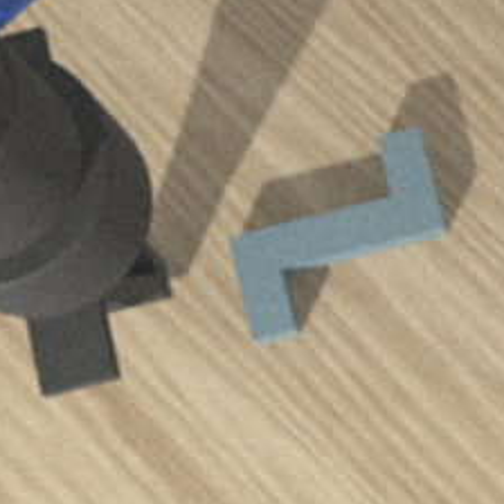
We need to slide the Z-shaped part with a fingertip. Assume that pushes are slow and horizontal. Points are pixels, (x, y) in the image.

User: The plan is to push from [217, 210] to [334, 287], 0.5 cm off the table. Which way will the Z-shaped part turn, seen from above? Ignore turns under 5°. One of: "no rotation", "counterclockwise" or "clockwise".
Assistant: counterclockwise
